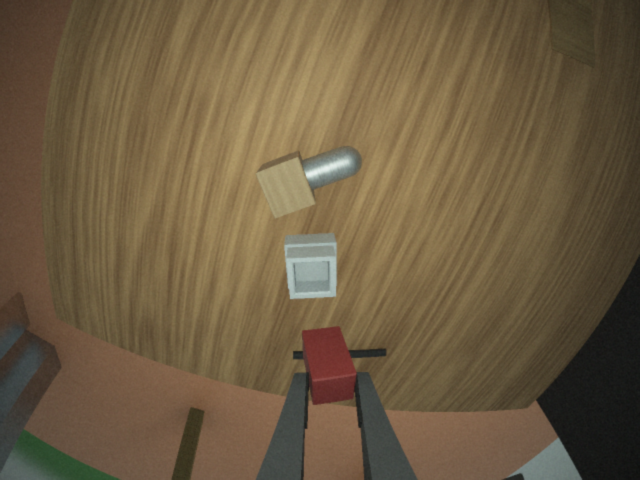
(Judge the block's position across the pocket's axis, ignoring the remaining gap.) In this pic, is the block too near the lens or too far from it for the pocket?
Too far

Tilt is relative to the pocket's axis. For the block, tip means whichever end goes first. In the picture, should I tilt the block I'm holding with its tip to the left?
No

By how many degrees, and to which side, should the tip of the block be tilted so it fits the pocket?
7.1° to the right

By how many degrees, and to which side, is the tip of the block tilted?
7.1° to the left

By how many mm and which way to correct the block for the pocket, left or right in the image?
2 mm left
